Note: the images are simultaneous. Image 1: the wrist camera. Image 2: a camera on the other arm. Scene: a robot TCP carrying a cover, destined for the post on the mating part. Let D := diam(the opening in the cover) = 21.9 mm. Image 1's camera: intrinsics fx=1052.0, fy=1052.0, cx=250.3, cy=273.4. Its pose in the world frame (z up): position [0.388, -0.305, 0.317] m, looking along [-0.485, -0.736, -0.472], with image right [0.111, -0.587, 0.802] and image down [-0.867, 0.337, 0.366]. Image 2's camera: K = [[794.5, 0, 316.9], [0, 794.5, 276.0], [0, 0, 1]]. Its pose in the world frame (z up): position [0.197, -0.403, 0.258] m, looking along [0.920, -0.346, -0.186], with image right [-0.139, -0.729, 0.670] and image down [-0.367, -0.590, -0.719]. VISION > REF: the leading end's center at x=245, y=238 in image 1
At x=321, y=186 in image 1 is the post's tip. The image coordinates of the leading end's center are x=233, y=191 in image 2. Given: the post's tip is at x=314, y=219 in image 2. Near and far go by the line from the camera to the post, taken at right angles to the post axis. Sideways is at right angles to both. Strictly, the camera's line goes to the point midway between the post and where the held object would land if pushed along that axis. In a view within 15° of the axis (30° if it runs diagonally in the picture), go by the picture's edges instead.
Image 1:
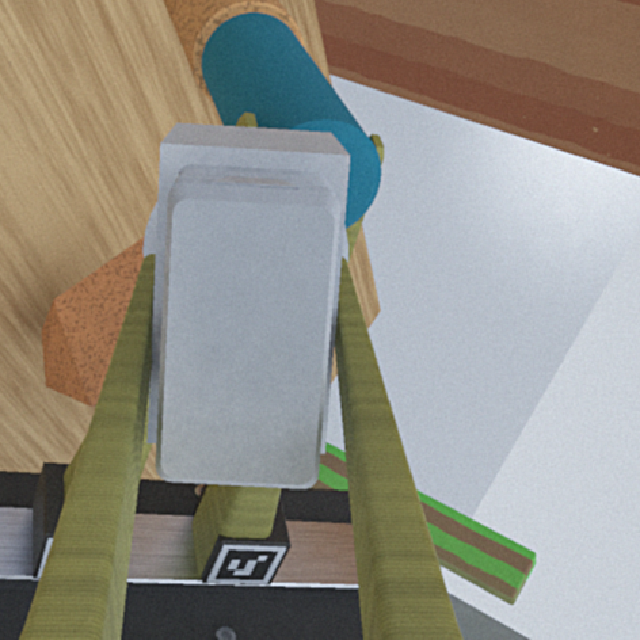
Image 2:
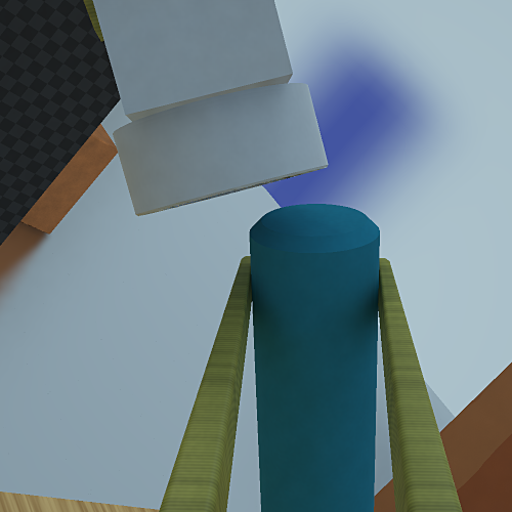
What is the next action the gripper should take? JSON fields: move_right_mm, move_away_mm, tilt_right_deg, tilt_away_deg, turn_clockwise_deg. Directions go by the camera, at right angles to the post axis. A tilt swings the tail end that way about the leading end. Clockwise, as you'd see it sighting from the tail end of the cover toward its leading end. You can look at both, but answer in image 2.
{"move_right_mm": 12.5, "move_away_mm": 7.1, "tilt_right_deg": 13, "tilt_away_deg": -16, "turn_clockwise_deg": 0}
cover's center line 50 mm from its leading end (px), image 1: x=245, y=325
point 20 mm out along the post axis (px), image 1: x=354, y=245
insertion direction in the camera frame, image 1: [-0.18, -0.50, 0.85]
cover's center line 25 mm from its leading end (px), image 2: x=188, y=25
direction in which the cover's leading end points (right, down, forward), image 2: [0.25, 0.96, 0.12]
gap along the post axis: 7 mm
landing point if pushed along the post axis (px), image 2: x=235, y=235
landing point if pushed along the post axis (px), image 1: x=238, y=218
